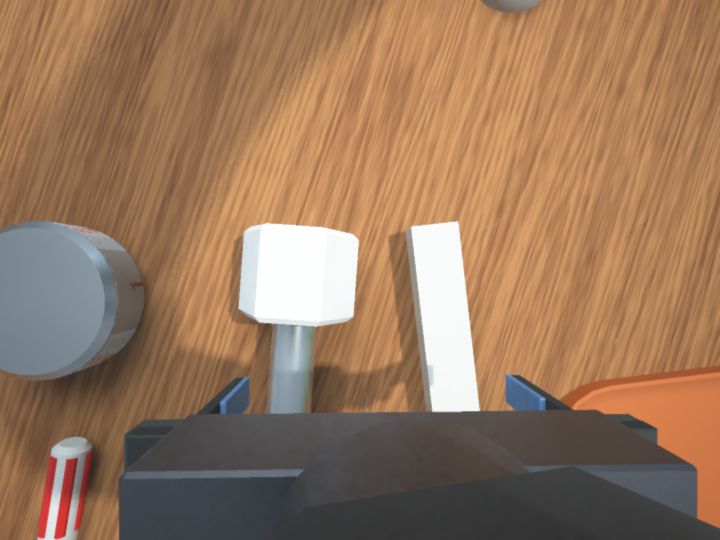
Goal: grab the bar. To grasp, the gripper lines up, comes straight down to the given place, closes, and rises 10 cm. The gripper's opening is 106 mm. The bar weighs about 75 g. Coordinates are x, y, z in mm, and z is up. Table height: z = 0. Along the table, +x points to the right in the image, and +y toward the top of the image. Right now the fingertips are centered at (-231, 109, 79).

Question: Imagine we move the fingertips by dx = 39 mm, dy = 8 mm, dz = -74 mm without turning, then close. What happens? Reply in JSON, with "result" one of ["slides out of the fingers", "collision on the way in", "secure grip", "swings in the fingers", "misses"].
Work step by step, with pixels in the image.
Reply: Open fingertips: (346, 339) and (520, 337)
Their height above the table: 6 mm
Way in: clear.
The fingers overlap it by 19 mm from their tips.
Width at the pads: 26 mm
Once gripped, the pads press on it about 5° from head-on.
Weight: about 75 g
Center of mass: (442, 336), 3 mm horizontally from the middle of where it's gripped
The pads can hold that.
Answer: {"result": "secure grip"}
